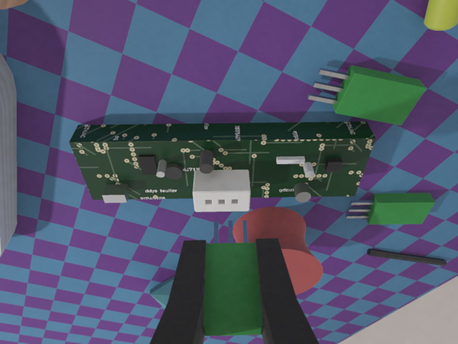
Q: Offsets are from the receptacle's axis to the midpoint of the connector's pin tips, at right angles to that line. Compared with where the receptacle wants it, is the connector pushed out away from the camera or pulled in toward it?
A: Pulled in
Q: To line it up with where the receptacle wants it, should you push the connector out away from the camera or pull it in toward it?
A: Push out
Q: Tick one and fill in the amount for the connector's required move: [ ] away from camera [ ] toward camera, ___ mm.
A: Away from camera, 2 mm
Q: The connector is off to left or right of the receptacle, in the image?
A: Right
